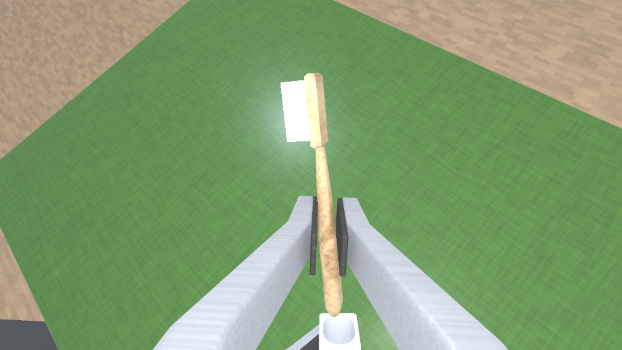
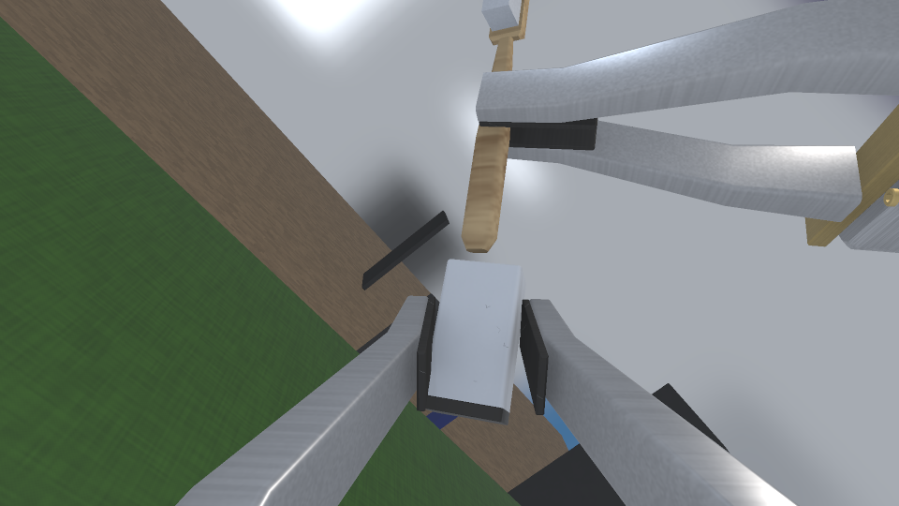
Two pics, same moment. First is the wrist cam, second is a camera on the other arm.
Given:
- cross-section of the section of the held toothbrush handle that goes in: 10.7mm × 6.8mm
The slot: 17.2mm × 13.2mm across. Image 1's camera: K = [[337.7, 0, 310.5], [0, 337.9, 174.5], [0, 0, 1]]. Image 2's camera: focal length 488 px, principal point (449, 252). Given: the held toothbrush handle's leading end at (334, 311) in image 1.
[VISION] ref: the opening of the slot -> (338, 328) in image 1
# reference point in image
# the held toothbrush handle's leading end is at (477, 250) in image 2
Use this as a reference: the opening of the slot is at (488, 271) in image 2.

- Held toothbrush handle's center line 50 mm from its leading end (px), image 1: (324, 201)
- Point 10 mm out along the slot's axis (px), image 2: (493, 239)
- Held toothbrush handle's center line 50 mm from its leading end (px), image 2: (498, 98)
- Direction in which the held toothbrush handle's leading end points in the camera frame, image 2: [-0.15, 0.95, -0.27]
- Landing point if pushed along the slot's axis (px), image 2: (474, 268)
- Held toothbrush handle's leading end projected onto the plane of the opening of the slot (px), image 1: (335, 322)

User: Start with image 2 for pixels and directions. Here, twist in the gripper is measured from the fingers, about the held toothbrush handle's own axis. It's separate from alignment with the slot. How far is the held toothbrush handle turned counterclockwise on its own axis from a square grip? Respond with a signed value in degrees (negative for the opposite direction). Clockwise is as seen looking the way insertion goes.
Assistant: -14

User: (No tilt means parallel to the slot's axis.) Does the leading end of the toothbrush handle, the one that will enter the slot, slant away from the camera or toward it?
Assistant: away

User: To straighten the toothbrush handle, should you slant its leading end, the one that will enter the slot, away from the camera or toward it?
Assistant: toward

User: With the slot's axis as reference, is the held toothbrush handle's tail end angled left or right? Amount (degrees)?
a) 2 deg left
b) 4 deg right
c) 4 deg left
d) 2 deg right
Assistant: a

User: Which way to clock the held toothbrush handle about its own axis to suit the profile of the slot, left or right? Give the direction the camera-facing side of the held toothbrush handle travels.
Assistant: Right
